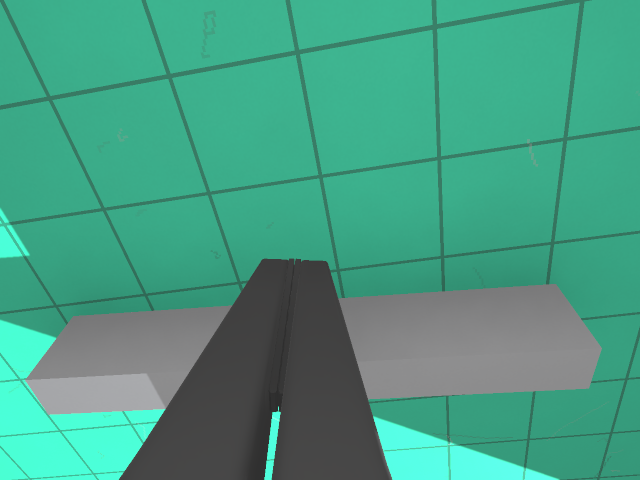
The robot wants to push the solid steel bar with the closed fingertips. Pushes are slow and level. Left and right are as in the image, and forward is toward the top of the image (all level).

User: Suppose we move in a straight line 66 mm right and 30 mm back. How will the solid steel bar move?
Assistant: It slides, and turns clockwise by about 5° (seen from above).

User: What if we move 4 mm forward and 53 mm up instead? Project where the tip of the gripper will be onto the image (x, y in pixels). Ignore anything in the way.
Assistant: (268, 449)
